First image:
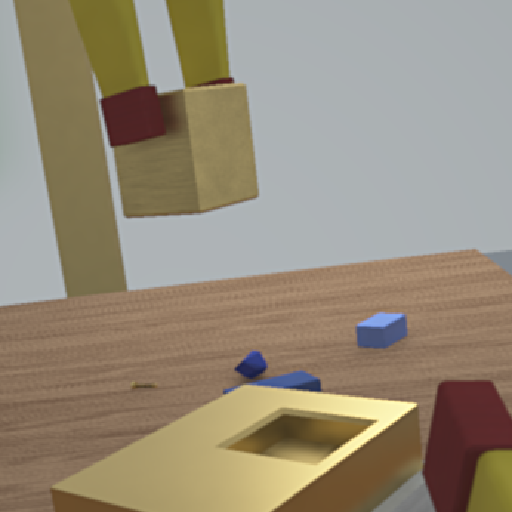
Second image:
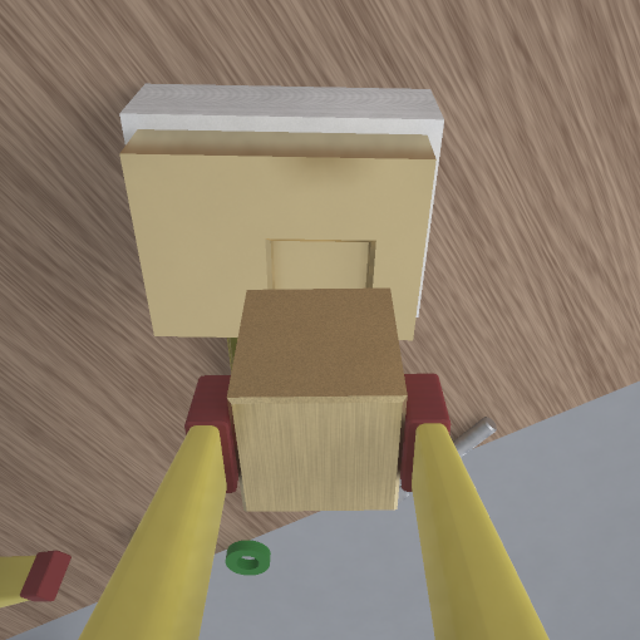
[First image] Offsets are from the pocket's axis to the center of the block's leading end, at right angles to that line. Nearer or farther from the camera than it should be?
farther

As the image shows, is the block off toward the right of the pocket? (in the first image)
No
